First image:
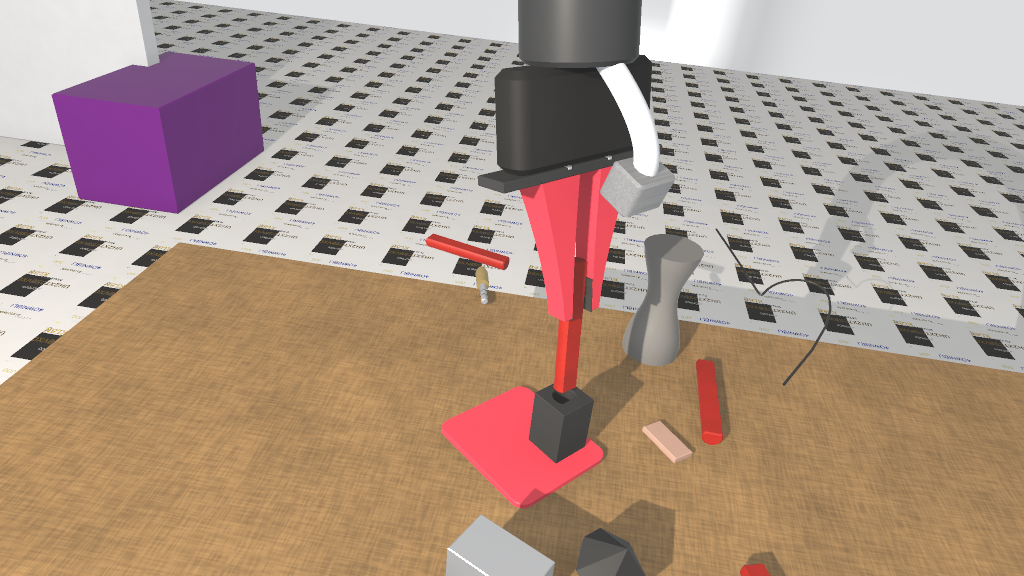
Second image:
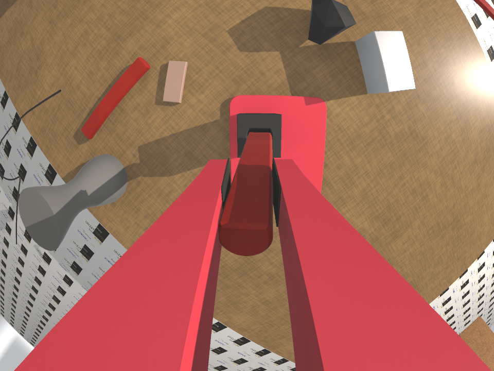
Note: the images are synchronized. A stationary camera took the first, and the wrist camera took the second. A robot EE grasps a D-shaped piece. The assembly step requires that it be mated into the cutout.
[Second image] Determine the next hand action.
Tilt the D-shaped piece's tail end 5° right and 9° up in the image, pivoting on its tip. Move the D-shaped piece 1 mm up in the image. Then guide it straight in.
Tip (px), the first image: [564, 388]
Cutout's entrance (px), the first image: [564, 396]
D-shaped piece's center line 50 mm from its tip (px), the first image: [570, 323]
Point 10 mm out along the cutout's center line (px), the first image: [566, 384]
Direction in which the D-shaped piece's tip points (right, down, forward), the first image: [-0.05, 0.93, 0.37]
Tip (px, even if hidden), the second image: [259, 138]
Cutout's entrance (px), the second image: [259, 136]
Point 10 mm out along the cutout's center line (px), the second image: [260, 138]
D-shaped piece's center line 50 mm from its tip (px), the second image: [254, 170]
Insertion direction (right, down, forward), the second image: [0.00, -0.32, 0.95]
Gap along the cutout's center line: 6 mm
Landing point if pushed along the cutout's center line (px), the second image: [259, 137]
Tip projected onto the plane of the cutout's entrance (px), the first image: [563, 395]
